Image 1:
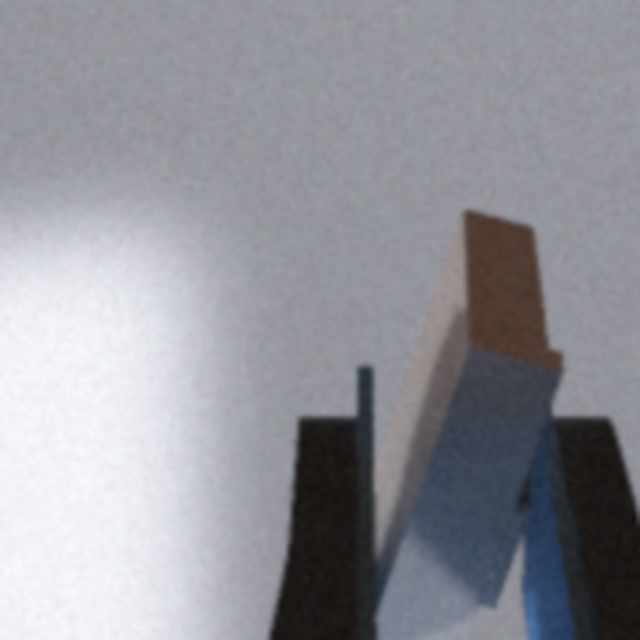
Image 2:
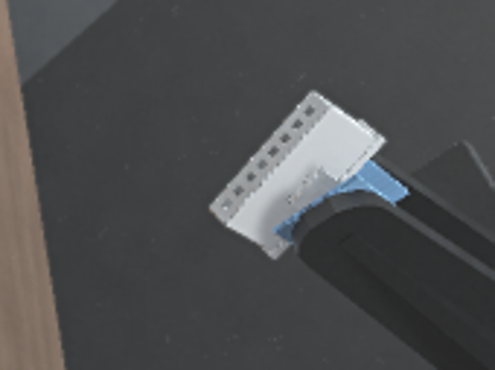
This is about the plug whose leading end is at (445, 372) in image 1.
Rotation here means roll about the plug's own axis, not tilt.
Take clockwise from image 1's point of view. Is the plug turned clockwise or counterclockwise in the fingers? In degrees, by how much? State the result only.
Clockwise, 15.6 degrees
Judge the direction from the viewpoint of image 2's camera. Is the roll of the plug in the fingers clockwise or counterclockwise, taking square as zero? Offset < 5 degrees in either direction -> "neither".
Counterclockwise
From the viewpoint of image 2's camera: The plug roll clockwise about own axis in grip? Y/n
No
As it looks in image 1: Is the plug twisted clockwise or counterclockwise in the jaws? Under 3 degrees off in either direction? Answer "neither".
Clockwise
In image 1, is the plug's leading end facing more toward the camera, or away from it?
Away
